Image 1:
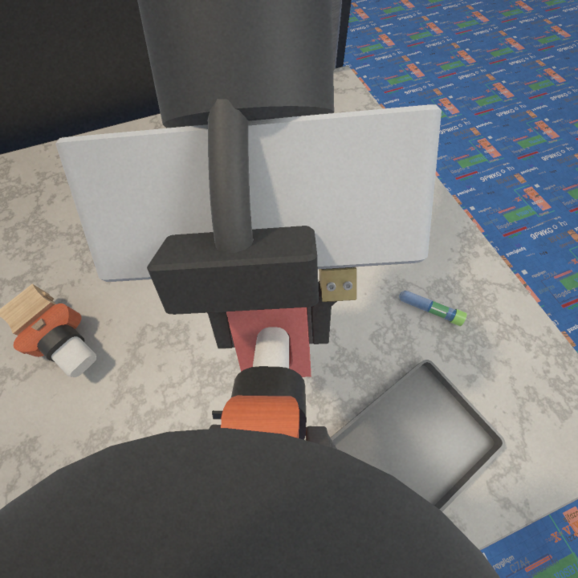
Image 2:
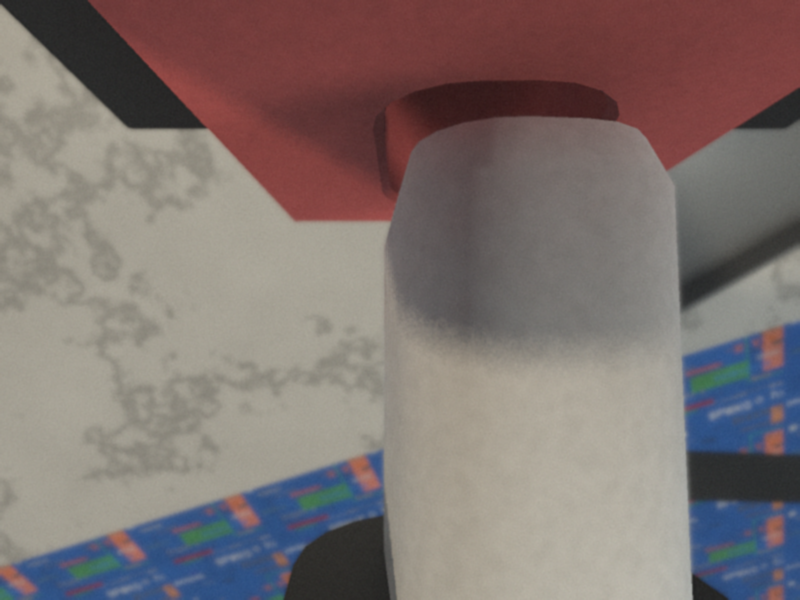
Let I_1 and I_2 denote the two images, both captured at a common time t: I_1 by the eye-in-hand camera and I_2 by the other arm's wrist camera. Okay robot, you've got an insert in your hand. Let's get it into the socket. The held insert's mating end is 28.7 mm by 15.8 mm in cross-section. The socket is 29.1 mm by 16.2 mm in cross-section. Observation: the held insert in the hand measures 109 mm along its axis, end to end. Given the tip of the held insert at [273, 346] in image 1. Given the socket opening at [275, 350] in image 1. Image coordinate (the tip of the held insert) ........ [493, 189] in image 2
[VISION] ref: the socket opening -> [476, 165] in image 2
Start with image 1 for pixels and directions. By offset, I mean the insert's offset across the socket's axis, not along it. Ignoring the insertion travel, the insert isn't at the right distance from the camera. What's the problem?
It's too close to the camera.
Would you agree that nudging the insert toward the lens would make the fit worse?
Yes
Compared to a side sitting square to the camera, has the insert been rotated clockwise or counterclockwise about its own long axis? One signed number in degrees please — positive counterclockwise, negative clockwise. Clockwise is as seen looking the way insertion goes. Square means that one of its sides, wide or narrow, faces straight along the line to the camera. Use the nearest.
5
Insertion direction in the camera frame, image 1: [0.02, -0.55, 0.84]
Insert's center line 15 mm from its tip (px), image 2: [496, 388]
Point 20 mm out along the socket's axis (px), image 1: [273, 379]
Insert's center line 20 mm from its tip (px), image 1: [271, 376]
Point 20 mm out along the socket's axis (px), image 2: [479, 389]
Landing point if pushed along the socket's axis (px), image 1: [274, 340]
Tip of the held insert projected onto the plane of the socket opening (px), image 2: [492, 135]
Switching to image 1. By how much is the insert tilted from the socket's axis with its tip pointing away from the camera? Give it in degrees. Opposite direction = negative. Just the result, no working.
0
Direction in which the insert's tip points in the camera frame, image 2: [0.00, -1.00, 0.07]
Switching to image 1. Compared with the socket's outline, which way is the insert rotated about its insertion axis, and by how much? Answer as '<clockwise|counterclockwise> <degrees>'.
clockwise 5
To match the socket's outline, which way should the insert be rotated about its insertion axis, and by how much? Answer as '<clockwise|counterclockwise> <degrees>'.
counterclockwise 5
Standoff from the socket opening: 4.2 mm
